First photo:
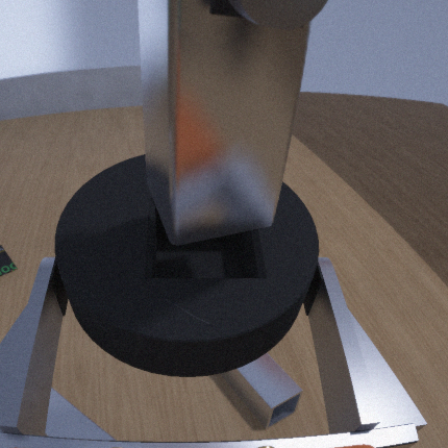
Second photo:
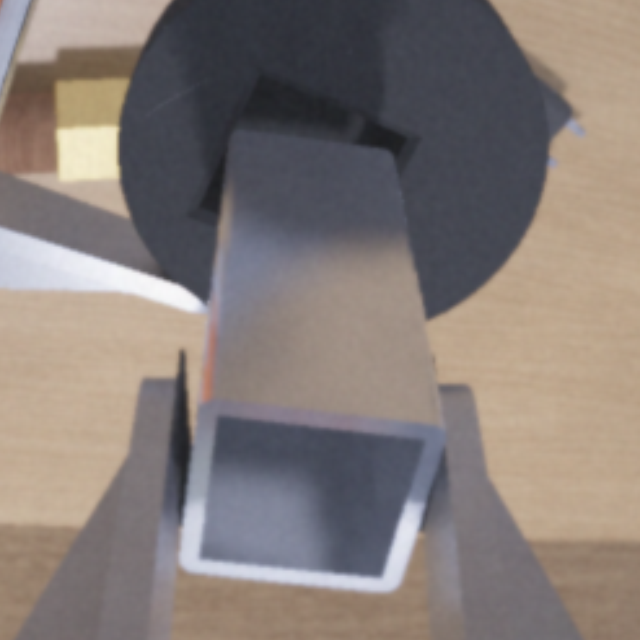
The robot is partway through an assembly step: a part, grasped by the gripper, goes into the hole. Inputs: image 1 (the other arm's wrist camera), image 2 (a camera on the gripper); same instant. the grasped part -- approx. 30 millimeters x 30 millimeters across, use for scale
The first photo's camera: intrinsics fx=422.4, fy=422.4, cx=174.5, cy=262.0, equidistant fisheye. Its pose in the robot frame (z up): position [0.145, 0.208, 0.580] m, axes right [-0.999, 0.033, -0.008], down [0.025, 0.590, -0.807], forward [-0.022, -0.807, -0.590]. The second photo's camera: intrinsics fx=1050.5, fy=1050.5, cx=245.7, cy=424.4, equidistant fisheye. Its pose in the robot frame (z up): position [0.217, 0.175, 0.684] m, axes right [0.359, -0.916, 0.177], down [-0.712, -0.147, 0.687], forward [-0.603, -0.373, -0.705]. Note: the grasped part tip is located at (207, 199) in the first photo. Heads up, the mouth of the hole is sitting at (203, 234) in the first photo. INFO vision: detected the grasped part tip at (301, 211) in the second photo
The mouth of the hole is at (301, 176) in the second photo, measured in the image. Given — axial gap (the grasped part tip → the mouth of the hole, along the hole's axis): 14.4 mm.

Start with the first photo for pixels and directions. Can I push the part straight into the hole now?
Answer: Not yet. Turn the part 16.0° clockwise, as seen from its tail end. Then guide it straight in.

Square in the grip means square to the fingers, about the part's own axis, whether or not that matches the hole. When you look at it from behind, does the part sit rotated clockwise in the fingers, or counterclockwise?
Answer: clockwise

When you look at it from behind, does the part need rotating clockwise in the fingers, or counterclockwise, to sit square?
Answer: counterclockwise

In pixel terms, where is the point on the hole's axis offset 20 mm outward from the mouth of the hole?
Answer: (207, 185)

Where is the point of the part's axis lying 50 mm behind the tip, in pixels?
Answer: (217, 31)

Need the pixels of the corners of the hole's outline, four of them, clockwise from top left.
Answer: (155, 201), (247, 202), (259, 273), (151, 273)

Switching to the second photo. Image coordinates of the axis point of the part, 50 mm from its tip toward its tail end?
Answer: (304, 371)

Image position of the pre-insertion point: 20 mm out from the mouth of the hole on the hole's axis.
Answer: (302, 224)

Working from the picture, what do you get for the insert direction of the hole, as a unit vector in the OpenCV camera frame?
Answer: [0.04, -0.64, 0.77]

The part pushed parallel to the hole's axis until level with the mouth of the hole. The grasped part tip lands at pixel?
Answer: (300, 177)

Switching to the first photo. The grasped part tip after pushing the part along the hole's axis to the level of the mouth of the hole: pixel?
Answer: (205, 234)

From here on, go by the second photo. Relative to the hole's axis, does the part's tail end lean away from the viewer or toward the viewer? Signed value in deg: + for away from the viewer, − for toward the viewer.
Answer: 0.0
